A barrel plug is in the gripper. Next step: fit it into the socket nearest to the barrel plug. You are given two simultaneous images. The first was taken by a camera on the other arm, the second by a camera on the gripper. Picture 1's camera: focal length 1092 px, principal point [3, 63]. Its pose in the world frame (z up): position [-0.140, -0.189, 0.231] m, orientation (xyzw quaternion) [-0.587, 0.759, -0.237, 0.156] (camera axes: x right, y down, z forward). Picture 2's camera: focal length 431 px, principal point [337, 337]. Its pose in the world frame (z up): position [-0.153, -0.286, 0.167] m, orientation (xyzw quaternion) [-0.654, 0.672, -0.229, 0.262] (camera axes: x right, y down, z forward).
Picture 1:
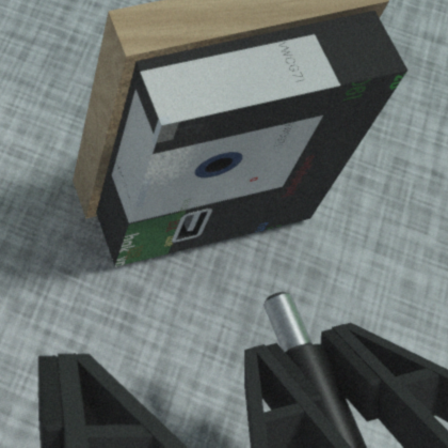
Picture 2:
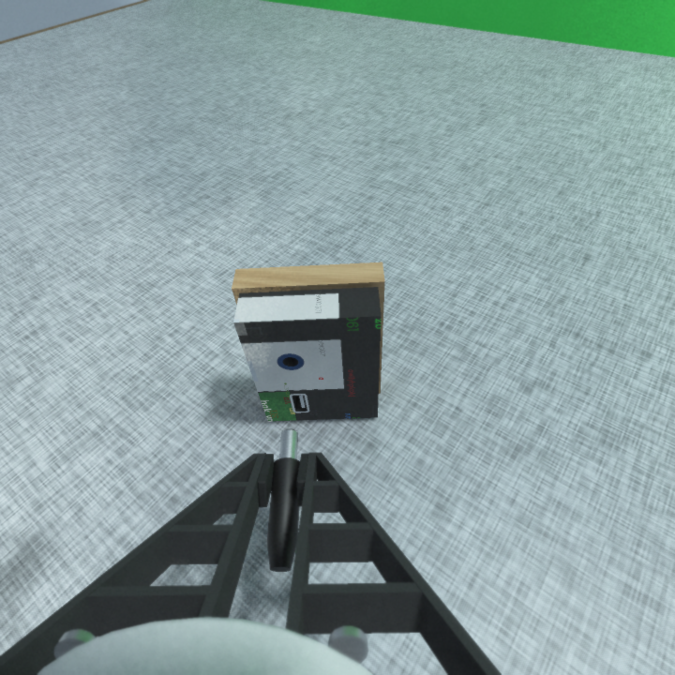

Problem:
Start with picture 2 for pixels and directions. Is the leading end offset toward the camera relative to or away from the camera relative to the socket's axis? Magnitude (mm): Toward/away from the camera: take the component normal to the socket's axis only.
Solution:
Away, 2 mm
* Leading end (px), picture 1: [275, 296]
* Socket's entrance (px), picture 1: [218, 164]
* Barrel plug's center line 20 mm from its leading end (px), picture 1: [320, 402]
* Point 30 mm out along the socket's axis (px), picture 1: [279, 309]
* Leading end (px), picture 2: [289, 431]
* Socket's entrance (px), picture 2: [290, 362]
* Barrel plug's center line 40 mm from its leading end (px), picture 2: [280, 567]
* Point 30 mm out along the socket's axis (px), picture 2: [284, 437]
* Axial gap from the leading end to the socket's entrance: 27 mm
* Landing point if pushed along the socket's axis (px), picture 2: [294, 365]
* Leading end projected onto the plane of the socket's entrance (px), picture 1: [222, 168]
